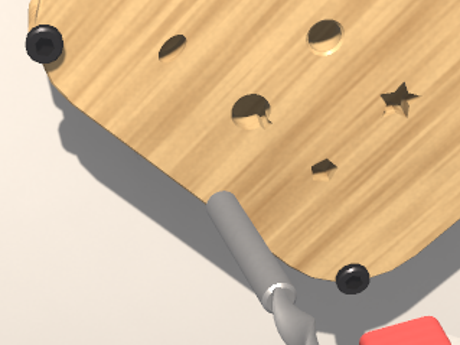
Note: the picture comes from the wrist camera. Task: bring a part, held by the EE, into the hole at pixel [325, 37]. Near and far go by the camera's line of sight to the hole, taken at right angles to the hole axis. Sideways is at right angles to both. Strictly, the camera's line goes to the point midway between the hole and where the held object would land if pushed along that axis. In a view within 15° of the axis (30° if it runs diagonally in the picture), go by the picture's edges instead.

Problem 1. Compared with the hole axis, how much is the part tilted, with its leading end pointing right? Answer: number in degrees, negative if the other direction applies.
-10
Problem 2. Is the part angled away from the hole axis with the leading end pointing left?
Yes
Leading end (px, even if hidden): (220, 203)
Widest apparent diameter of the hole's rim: 35 px
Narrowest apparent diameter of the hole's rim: 29 px
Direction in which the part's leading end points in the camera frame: [-0.14, -0.56, 0.81]
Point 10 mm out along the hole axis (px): (339, 65)
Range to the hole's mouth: 18.4 cm
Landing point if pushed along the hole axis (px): (190, 81)
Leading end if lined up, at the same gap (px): (382, 155)
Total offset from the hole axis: 21.0 mm
